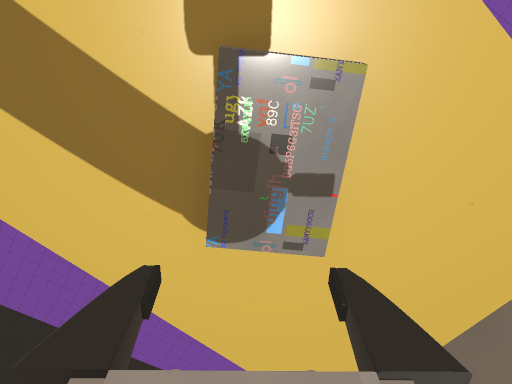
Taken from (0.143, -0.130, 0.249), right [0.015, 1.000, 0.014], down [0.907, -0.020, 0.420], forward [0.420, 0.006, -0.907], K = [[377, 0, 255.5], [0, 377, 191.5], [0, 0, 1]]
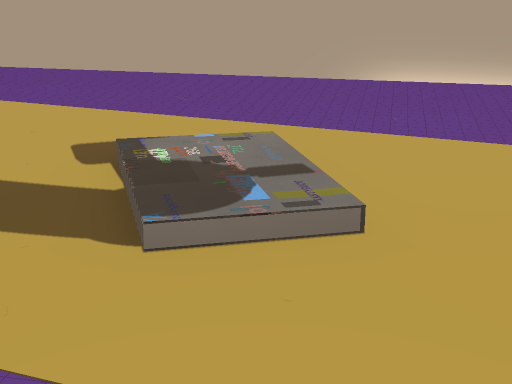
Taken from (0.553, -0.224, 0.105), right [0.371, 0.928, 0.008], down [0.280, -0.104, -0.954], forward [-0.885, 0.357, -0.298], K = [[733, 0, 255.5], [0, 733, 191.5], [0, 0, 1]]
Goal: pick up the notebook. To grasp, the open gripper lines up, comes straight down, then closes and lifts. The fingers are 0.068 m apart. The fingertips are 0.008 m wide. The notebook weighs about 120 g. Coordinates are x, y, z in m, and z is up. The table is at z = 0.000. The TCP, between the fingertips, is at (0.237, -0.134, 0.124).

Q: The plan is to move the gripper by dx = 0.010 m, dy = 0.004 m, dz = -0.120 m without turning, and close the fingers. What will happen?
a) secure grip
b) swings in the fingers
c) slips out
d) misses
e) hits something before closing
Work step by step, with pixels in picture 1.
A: Open fingertips: (204, 179) and (300, 181)
Their height above the table: 0.004 m
Way in: a finger hits the notebook at (305, 180).
Answer: e

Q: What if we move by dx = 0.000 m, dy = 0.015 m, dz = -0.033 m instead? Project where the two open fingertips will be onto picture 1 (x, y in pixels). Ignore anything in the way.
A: (207, 229) and (346, 231)

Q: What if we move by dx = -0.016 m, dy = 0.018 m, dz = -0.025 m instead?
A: (209, 207) and (360, 210)

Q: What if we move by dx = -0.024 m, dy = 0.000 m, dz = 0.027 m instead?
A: (132, 263) and (350, 266)

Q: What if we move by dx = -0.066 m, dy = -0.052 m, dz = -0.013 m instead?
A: (2, 102) and (191, 107)
